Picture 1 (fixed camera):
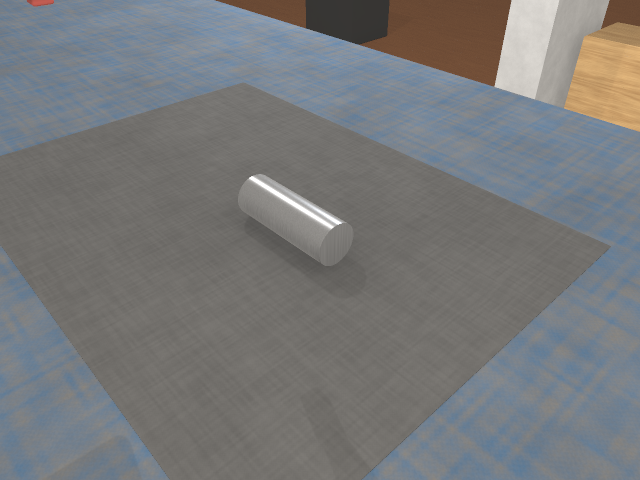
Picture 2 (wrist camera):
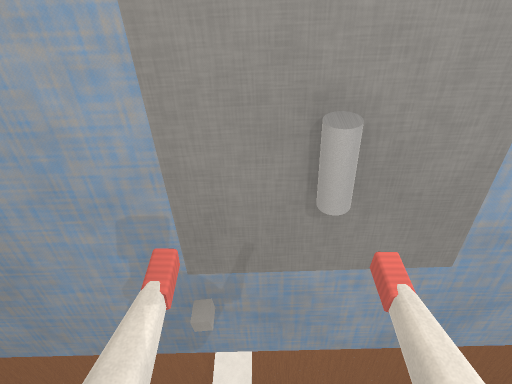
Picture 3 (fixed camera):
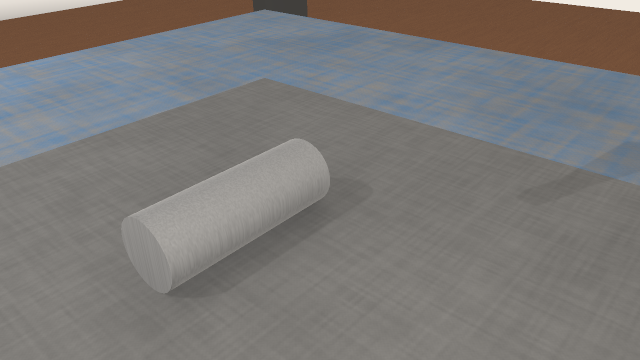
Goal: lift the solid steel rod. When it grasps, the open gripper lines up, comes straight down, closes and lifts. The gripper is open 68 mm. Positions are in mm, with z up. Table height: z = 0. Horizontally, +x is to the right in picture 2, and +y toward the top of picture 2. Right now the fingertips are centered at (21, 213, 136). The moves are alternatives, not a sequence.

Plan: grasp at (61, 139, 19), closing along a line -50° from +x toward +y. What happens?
It slips out as the fingers close.

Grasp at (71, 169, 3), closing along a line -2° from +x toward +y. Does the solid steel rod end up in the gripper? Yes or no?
Yes

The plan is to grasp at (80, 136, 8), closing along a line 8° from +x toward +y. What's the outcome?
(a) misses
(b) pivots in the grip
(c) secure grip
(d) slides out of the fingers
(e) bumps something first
c

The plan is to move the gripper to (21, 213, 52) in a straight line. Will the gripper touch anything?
No

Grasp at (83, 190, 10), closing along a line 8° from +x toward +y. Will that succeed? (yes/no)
yes
